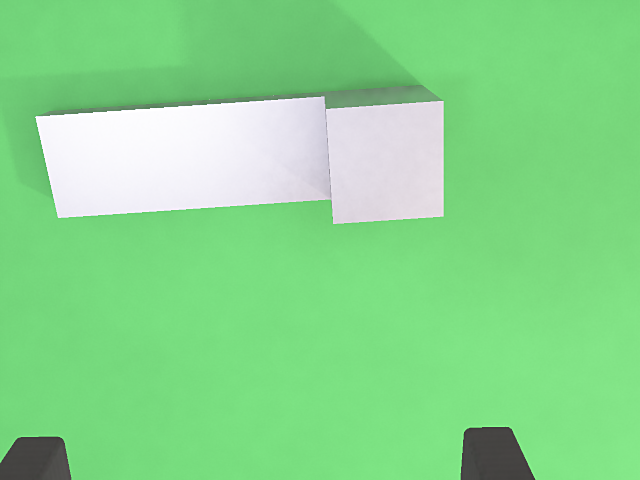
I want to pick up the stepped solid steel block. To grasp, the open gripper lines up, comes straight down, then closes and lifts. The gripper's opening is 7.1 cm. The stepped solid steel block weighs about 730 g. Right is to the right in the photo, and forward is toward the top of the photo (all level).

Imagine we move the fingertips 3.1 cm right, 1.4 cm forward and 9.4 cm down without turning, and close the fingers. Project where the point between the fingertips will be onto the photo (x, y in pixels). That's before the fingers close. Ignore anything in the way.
(382, 225)

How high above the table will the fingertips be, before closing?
4.2 cm

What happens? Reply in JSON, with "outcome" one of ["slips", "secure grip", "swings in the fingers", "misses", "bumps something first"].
{"outcome": "misses"}
